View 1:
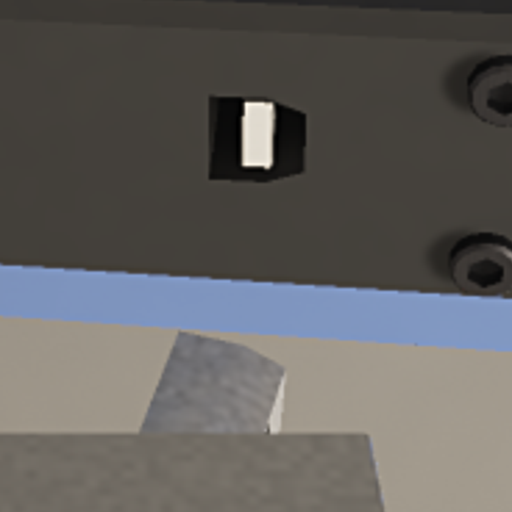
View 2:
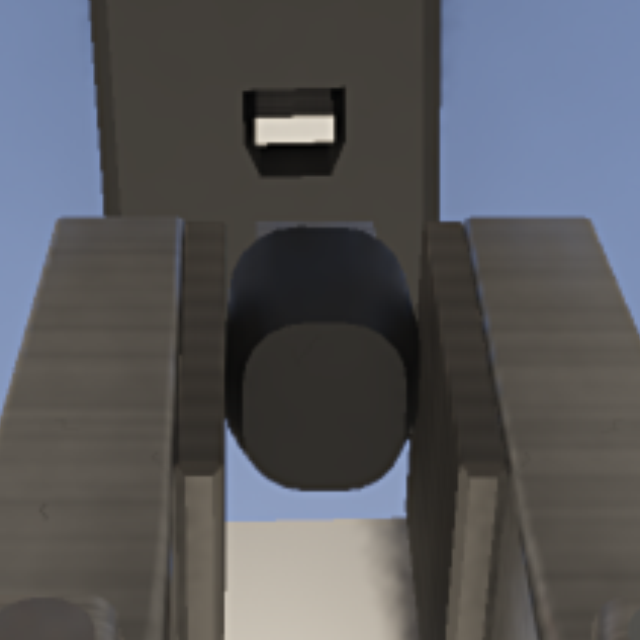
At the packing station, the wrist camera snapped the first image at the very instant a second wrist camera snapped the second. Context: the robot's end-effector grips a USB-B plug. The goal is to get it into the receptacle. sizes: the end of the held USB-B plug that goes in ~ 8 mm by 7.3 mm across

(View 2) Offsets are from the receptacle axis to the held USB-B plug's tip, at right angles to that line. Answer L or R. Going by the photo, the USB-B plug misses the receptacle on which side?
R
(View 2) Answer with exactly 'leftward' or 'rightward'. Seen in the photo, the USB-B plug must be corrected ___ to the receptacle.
leftward
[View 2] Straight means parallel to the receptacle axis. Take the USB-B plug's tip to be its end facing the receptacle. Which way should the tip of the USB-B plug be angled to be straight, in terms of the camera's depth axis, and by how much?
Toward the camera, 10°
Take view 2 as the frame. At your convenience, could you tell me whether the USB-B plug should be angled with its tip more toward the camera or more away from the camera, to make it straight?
Toward
